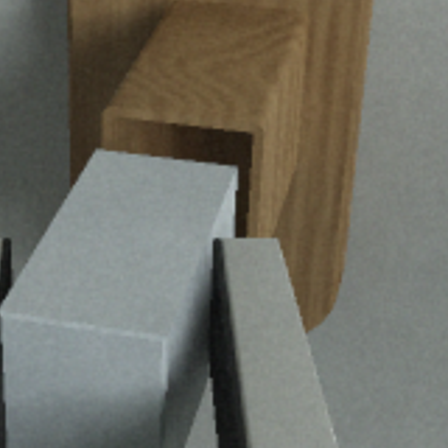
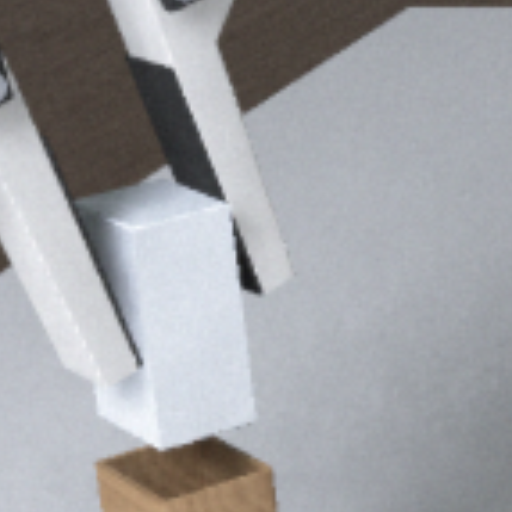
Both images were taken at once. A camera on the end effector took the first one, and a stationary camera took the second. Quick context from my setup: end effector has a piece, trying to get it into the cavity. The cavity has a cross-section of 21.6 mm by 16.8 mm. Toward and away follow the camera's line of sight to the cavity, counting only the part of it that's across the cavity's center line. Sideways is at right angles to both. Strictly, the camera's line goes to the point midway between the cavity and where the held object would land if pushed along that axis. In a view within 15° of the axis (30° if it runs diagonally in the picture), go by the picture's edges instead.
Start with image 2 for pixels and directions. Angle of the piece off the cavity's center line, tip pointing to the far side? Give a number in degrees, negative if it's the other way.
0.0
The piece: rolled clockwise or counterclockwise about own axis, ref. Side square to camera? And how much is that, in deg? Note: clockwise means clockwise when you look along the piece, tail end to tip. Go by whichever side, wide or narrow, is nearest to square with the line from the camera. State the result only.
25.2 degrees counterclockwise
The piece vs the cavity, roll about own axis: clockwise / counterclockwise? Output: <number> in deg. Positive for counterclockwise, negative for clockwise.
0.0
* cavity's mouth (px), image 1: (179, 205)
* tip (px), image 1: (164, 236)
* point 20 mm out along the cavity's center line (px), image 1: (139, 292)
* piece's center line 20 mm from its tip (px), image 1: (121, 330)
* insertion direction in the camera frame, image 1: [0.26, -0.52, 0.82]
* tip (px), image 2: (176, 419)
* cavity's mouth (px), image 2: (182, 465)
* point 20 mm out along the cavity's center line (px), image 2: (166, 343)
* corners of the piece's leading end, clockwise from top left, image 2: (99, 416), (191, 388), (256, 422), (161, 452)
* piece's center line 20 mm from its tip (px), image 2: (160, 296)
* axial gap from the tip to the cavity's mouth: 7.6 mm
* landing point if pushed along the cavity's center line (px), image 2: (182, 465)
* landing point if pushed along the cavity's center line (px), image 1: (178, 206)
